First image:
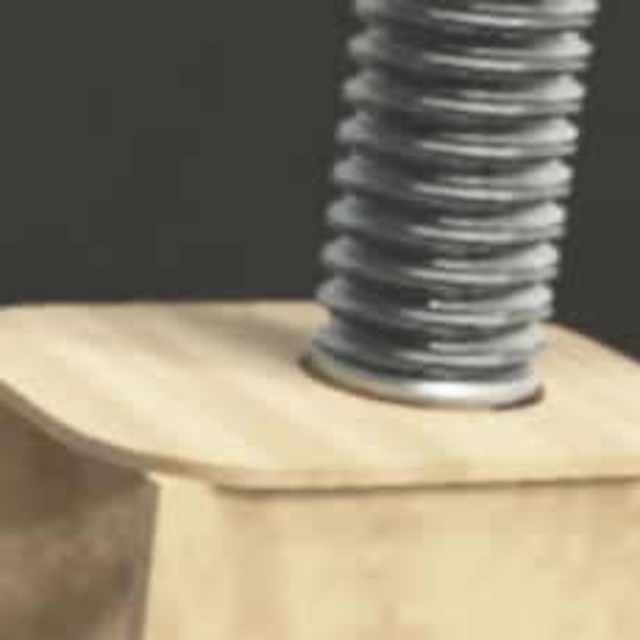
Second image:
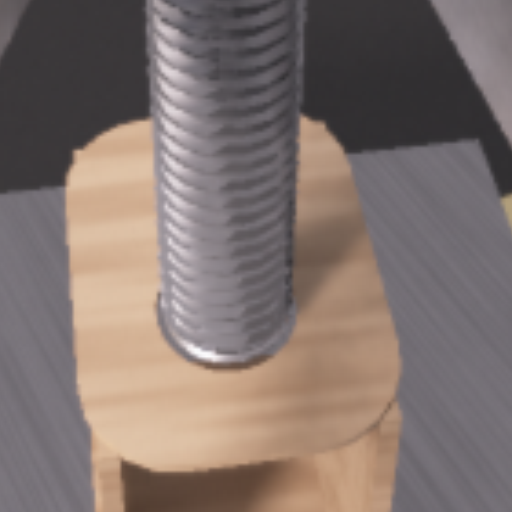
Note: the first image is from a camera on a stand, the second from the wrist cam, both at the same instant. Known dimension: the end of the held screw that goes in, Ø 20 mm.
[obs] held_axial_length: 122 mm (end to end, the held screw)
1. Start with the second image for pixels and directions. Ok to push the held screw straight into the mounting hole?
Yes. It's lined up and straight, so push it straight in.
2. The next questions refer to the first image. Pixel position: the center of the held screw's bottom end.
[423, 375]
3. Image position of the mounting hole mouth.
[421, 377]
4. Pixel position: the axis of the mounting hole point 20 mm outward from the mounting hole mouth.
[454, 141]
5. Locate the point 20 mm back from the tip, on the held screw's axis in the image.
[456, 139]
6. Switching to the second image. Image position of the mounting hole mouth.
[226, 306]
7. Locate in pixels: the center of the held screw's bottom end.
[226, 306]
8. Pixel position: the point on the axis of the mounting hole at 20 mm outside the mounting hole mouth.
[226, 221]
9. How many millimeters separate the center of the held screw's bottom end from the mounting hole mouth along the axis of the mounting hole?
0.1 mm
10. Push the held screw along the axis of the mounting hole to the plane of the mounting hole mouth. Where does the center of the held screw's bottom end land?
[226, 307]
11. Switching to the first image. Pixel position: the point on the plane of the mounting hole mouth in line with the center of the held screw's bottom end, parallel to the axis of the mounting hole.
[422, 377]
